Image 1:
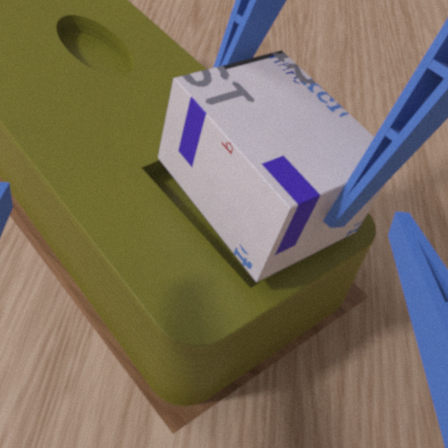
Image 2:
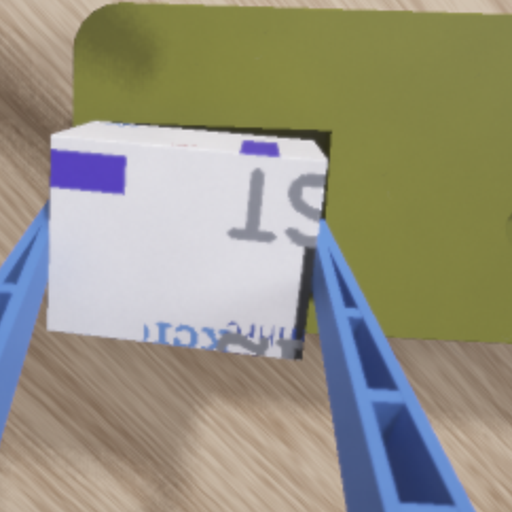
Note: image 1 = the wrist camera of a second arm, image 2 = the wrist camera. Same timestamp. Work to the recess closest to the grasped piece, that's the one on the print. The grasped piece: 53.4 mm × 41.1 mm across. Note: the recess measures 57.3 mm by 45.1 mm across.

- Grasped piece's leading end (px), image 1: (255, 194)
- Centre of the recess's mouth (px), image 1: (246, 195)
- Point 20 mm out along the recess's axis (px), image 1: (257, 151)
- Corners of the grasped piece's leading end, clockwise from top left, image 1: (157, 158), (255, 125), (355, 232), (256, 282)
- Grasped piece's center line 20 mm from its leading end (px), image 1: (273, 150)
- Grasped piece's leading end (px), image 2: (196, 213)
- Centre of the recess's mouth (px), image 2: (214, 214)
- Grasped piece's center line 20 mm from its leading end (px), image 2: (186, 233)
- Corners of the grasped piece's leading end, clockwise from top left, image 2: (95, 121), (313, 140), (293, 302), (89, 279)
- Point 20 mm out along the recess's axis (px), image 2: (212, 230)
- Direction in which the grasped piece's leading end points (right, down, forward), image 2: [0.11, -0.22, 0.97]
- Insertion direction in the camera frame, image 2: [0.04, -0.17, 0.98]
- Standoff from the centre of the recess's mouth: 5.3 mm
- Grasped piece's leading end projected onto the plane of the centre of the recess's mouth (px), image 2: (196, 209)
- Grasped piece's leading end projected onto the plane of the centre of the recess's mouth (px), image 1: (253, 205)
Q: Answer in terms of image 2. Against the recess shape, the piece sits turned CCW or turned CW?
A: CW
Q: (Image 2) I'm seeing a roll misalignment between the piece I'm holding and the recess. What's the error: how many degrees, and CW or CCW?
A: 3° CW
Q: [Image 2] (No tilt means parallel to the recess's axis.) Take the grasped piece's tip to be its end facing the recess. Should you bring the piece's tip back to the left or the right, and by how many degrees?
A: The left, 4°
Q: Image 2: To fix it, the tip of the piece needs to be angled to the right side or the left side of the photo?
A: It needs to be angled to the left side.
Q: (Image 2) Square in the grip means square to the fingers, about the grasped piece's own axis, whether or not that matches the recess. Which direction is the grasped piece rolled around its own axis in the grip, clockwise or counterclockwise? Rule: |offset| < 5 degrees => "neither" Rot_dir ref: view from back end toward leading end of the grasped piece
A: neither
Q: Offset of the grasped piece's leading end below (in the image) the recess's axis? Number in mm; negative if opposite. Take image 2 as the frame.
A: -1.2
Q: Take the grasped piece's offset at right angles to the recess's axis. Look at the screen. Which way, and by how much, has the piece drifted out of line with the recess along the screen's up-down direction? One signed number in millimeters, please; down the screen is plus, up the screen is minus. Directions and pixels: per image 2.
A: -1.2 mm
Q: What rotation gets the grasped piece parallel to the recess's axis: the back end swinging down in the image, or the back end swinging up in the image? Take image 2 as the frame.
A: Up
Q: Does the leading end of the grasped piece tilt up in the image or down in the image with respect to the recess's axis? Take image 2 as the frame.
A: Up
